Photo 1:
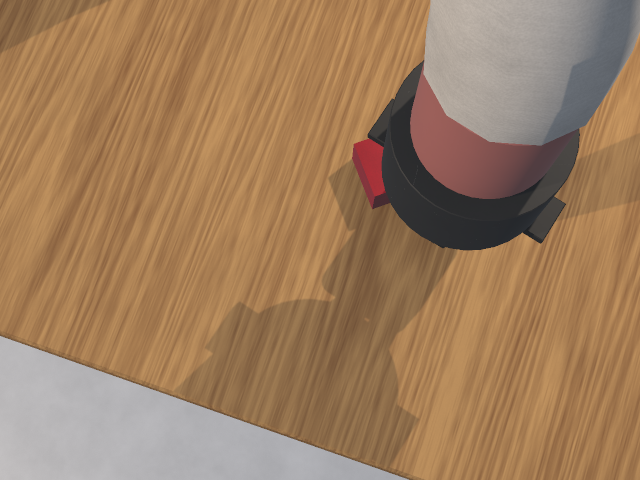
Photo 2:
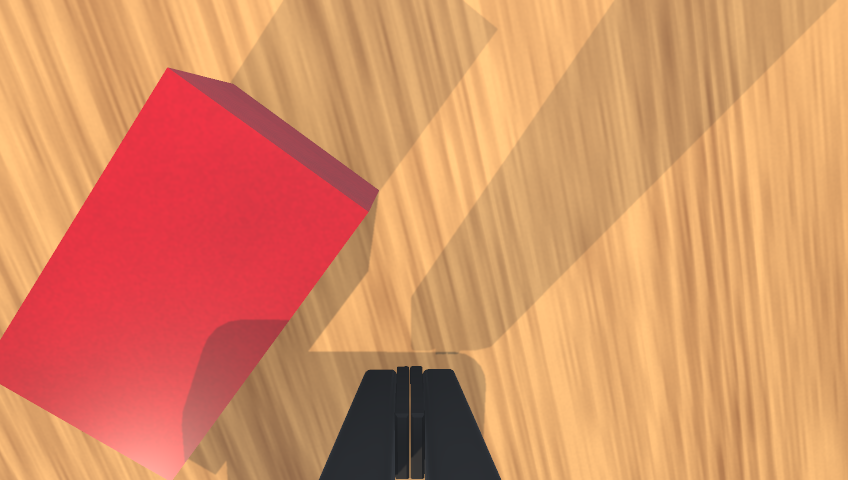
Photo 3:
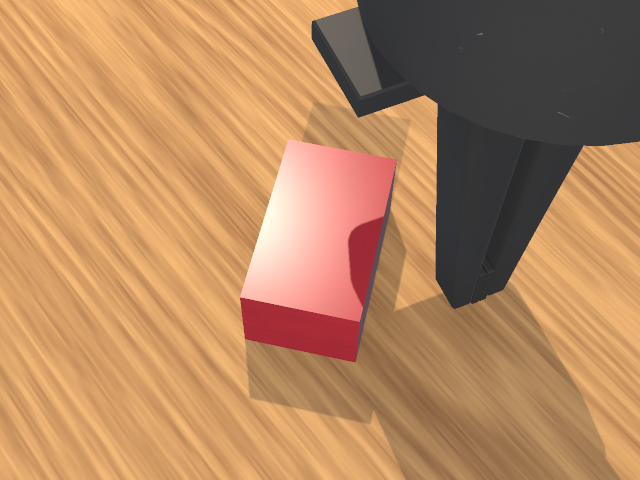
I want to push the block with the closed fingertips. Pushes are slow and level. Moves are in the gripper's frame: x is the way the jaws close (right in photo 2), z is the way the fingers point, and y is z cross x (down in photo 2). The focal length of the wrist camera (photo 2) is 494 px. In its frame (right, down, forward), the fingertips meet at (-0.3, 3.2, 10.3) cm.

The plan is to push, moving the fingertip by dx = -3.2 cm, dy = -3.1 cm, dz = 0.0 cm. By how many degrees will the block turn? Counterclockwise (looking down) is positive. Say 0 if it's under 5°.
19
